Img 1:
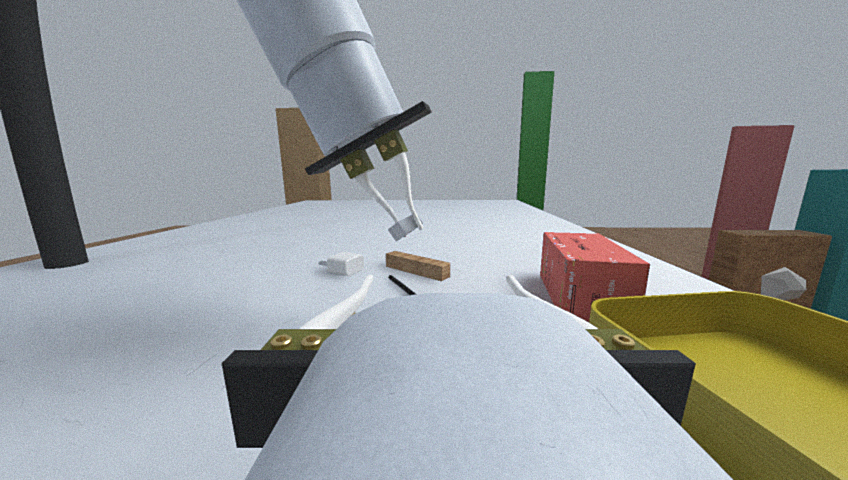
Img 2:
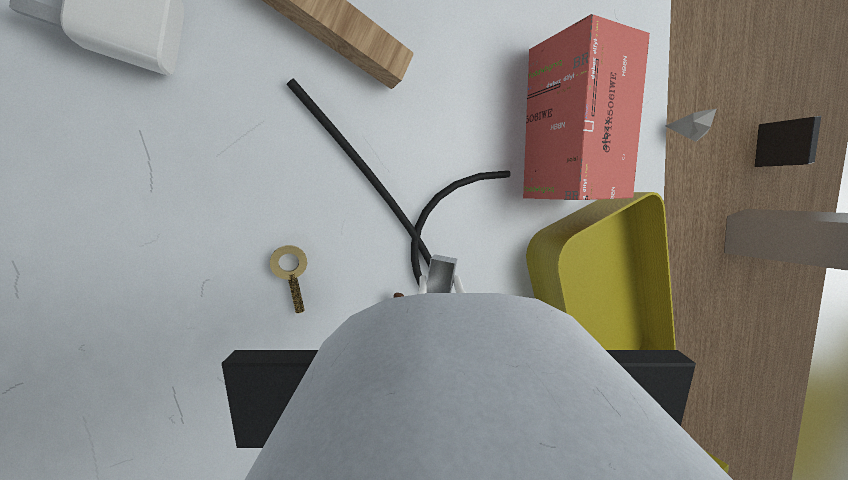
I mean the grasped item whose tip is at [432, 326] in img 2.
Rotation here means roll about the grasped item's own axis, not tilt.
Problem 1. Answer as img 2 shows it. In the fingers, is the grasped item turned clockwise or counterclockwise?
Clockwise
